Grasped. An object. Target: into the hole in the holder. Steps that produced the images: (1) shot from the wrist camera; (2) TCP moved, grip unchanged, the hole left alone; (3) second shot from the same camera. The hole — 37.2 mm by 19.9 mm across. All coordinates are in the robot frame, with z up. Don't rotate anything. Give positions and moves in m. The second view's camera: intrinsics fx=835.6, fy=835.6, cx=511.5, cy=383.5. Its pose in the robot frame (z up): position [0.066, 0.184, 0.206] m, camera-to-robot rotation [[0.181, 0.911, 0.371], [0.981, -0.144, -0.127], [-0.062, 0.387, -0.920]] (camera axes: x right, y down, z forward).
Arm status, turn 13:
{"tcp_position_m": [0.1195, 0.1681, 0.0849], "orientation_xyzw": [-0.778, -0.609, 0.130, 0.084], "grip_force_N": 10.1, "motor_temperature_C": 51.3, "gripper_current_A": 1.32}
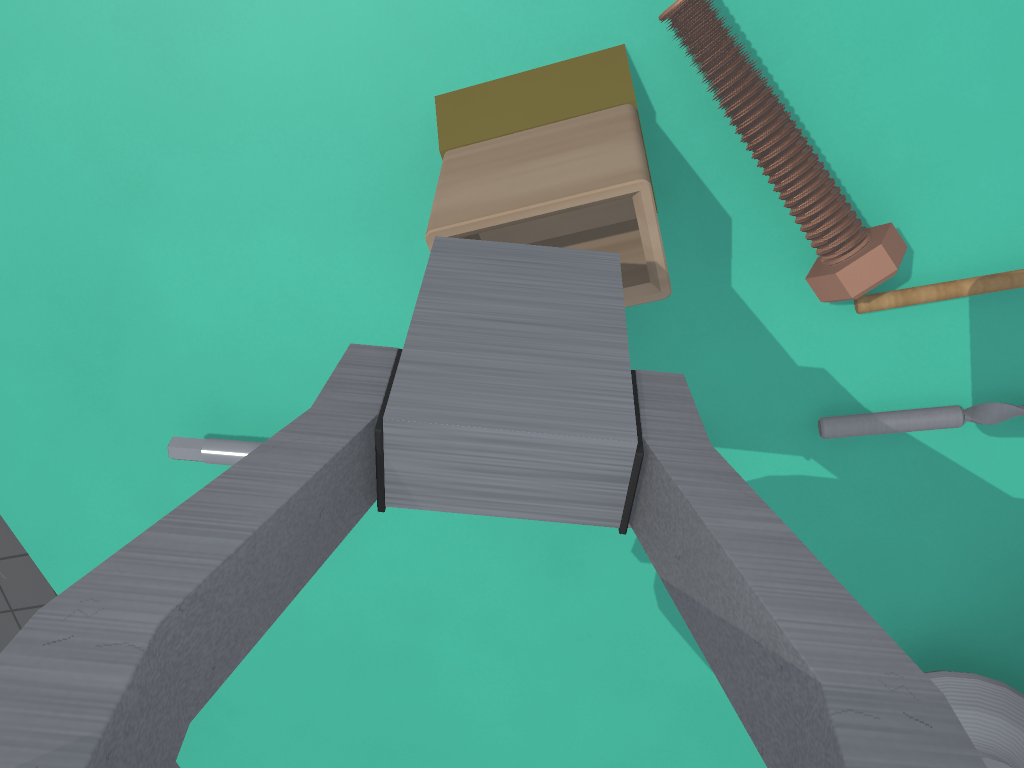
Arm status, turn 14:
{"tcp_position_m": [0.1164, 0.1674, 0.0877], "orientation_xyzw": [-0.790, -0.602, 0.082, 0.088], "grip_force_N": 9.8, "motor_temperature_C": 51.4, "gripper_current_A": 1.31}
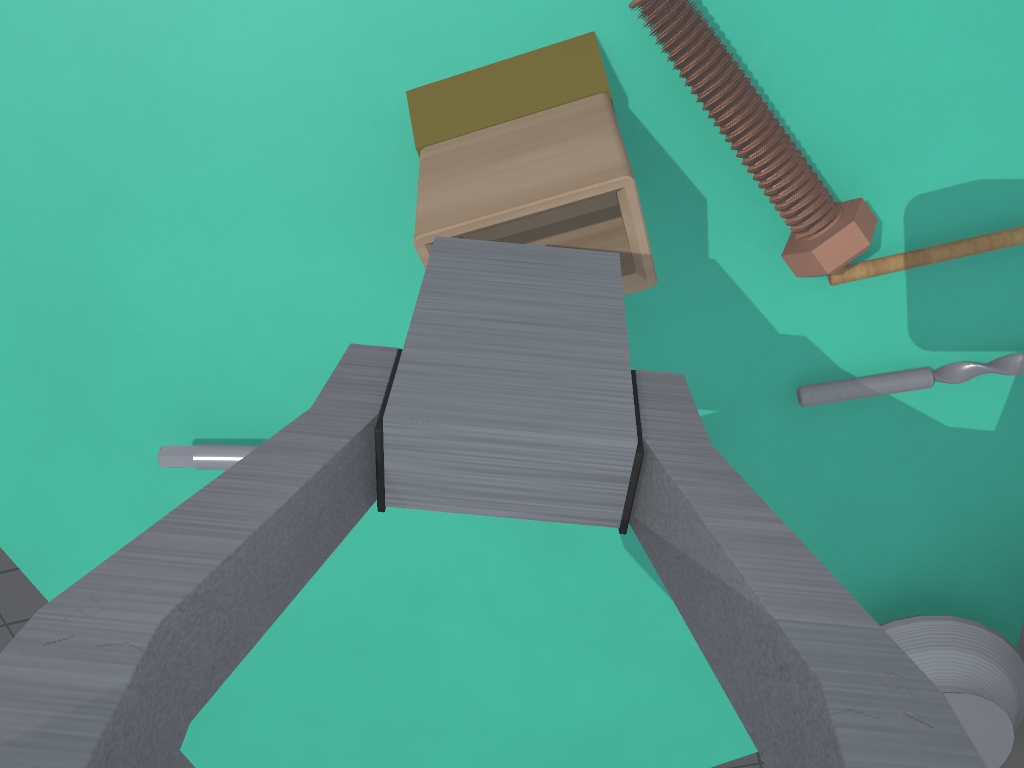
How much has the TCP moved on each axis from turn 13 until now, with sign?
[-0.0031, -0.0007, 0.0028]
